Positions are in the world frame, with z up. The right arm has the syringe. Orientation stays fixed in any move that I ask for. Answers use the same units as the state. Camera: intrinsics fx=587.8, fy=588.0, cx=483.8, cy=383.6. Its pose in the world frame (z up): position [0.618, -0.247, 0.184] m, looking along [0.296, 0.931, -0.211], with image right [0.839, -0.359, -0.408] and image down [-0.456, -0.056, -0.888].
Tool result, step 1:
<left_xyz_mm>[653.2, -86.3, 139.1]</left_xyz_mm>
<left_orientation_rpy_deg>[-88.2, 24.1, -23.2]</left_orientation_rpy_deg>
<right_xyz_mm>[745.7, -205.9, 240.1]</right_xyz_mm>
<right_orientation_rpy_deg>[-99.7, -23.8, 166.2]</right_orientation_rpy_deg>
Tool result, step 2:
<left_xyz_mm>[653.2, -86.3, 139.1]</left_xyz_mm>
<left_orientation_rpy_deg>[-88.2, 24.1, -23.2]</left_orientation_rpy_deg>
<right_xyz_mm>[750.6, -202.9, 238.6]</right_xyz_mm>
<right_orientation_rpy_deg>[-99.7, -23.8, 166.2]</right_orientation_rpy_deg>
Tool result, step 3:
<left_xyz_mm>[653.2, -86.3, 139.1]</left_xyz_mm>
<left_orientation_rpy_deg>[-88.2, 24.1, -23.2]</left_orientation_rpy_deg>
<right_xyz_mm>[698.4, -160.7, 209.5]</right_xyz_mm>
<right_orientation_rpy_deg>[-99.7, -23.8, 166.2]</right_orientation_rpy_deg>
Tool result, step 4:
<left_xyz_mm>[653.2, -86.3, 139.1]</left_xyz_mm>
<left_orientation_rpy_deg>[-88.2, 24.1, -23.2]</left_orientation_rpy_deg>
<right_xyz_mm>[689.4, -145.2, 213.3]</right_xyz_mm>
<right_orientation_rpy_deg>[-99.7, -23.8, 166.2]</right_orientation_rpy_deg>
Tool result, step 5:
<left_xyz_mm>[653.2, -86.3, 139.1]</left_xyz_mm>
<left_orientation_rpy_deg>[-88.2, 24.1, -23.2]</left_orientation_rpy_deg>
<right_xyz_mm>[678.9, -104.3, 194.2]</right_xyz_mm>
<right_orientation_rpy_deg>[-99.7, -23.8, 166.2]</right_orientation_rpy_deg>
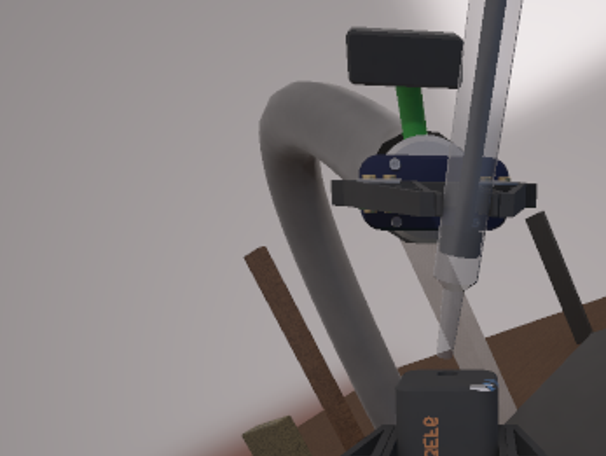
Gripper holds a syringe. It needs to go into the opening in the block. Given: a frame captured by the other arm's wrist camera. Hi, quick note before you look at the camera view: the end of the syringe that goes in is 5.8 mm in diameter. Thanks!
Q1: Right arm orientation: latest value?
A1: [-99.7, -23.8, 166.2]
